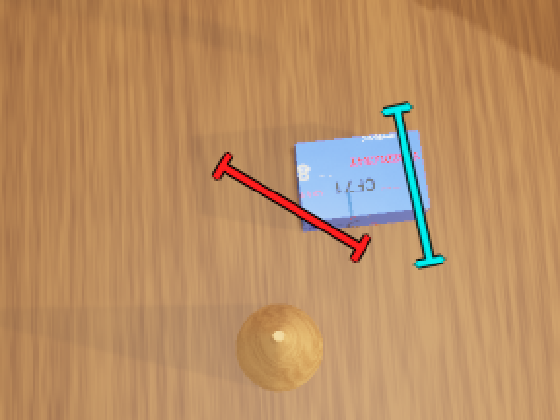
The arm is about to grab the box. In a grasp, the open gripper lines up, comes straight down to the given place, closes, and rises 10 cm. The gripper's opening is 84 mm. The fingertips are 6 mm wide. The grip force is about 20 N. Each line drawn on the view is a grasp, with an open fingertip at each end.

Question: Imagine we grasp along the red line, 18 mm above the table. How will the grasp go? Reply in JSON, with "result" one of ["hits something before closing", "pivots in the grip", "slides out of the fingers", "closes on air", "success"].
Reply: {"result": "slides out of the fingers"}
